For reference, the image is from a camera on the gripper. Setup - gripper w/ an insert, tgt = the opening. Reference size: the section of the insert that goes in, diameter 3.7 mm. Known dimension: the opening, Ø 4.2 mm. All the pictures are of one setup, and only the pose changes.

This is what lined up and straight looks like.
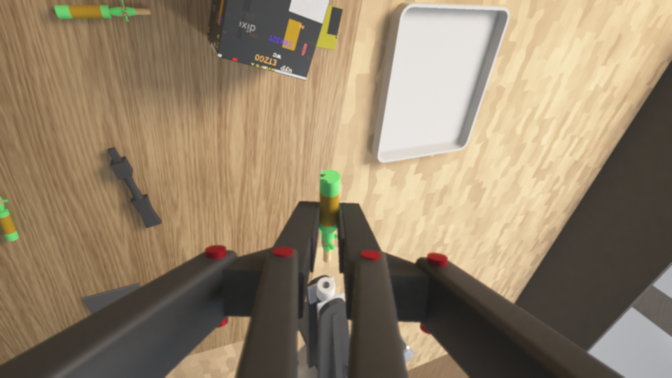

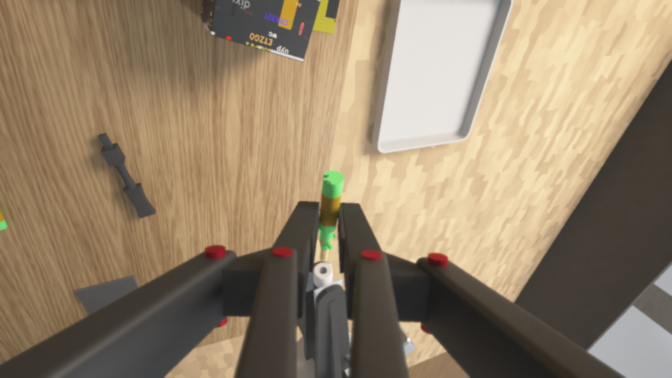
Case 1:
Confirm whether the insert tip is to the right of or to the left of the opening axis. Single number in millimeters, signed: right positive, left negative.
0.0
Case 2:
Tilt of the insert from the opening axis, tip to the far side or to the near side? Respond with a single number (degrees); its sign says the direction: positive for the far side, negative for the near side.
1.1
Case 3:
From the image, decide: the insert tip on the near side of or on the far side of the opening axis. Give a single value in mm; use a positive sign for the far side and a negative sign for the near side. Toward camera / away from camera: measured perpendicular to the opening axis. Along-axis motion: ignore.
0.1
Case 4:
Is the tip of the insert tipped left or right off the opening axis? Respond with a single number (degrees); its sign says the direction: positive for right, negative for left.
-3.1
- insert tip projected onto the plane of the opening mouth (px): (323, 270)

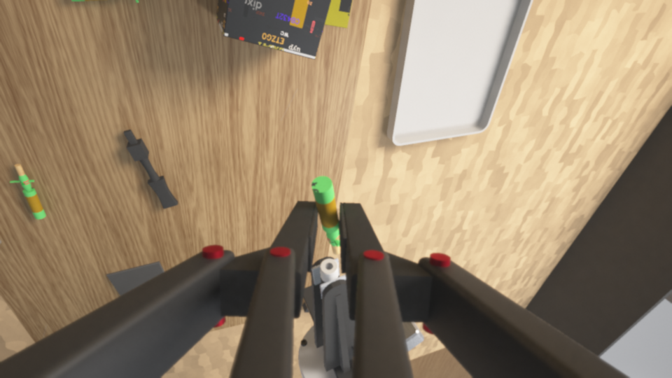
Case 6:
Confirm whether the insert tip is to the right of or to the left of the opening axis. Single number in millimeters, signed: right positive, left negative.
3.8
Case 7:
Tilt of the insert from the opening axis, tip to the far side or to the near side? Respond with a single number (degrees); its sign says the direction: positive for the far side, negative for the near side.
6.3
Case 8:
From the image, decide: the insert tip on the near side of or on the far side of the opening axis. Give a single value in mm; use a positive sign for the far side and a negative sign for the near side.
-1.0
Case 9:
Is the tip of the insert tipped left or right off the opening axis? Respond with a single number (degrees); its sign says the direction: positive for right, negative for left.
5.9
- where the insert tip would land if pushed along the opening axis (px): (336, 267)

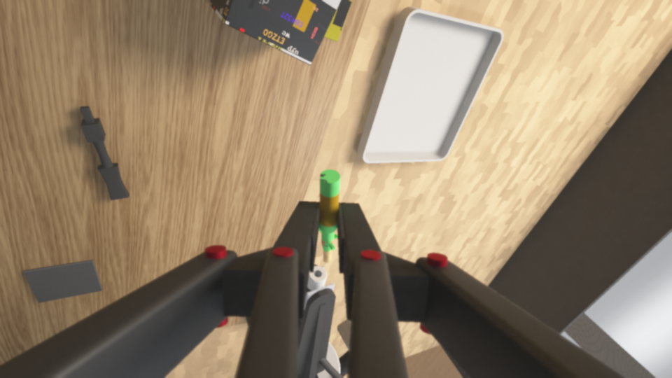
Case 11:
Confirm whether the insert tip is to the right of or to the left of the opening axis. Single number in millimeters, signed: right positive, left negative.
2.1
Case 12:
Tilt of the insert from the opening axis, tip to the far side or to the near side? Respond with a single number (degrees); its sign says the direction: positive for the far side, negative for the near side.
2.6
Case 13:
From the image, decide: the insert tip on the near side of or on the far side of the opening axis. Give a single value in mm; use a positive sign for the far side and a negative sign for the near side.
-0.2
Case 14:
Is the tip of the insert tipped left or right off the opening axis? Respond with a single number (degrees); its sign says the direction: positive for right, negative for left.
8.8
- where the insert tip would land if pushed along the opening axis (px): (321, 275)

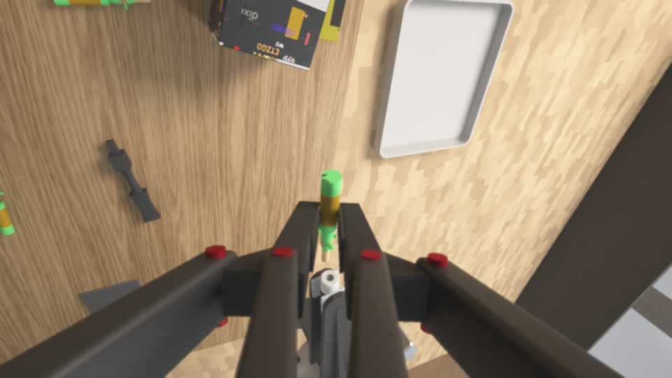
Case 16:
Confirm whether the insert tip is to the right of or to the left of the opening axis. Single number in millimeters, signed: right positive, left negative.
-2.8
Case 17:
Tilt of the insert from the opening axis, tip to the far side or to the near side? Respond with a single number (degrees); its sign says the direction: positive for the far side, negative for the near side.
-0.1
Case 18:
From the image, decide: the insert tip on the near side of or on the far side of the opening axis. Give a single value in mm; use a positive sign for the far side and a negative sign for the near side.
-0.2
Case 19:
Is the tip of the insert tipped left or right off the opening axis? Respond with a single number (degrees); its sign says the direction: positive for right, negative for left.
-1.3
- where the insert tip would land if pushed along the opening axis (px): (324, 277)

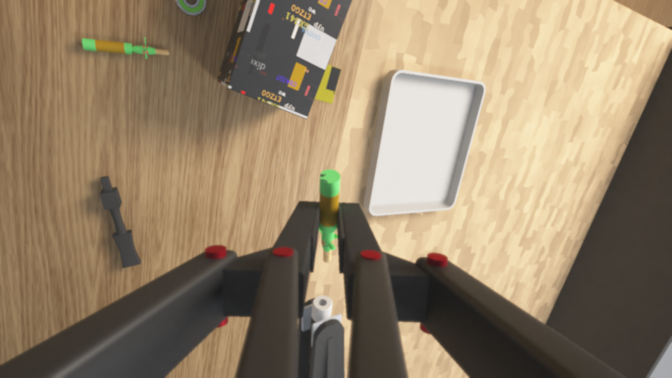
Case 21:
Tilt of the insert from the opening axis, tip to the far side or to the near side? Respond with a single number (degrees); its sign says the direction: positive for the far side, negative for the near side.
14.8
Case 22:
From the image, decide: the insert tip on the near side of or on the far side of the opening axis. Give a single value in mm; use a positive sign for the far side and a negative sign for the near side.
8.0
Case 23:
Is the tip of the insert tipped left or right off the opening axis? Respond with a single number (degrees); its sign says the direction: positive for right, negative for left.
2.3
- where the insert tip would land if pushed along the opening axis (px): (323, 289)
